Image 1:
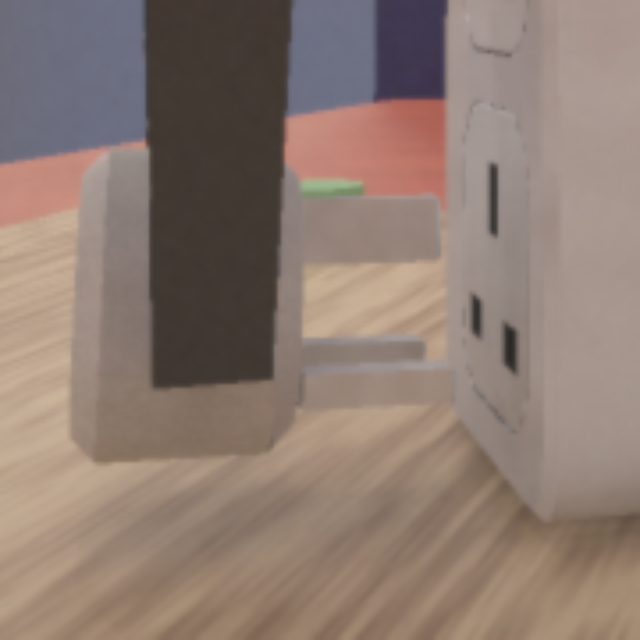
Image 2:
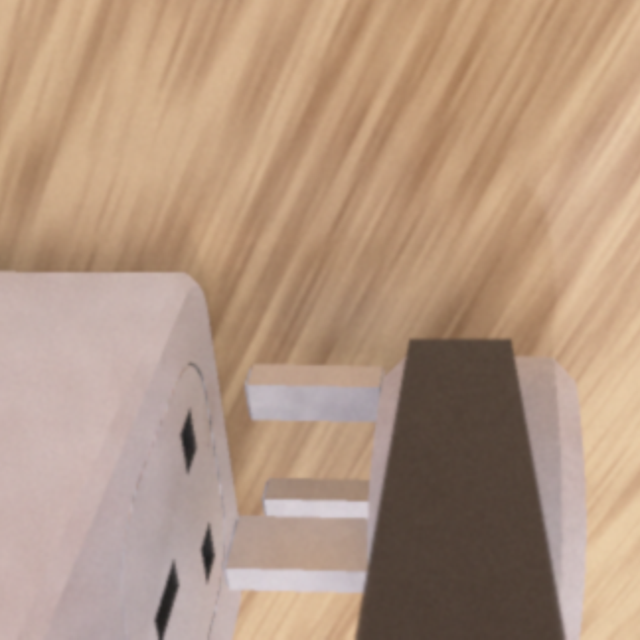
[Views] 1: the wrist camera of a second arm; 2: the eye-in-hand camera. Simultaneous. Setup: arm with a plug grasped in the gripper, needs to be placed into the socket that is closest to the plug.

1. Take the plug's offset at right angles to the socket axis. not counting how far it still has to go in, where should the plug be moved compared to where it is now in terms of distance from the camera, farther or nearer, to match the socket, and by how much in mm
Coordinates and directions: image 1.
farther, 6 mm
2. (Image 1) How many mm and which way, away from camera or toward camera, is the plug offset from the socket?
6 mm toward the camera.
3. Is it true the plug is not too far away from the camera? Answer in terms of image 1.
Yes
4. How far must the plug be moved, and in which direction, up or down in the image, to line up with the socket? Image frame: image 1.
3 mm up
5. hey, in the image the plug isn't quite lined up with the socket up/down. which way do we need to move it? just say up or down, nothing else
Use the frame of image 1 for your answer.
up
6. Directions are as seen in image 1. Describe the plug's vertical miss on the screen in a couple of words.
Too far down
